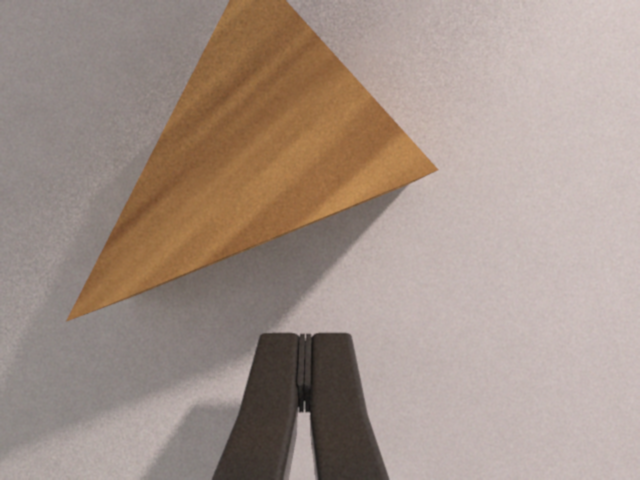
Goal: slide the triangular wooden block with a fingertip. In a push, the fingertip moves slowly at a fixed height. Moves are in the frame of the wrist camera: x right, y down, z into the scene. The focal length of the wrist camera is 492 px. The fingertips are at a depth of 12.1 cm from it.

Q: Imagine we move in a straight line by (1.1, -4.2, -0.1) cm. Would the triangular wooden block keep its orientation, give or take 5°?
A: No.

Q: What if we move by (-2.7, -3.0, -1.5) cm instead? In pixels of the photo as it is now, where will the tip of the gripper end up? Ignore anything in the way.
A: (176, 221)
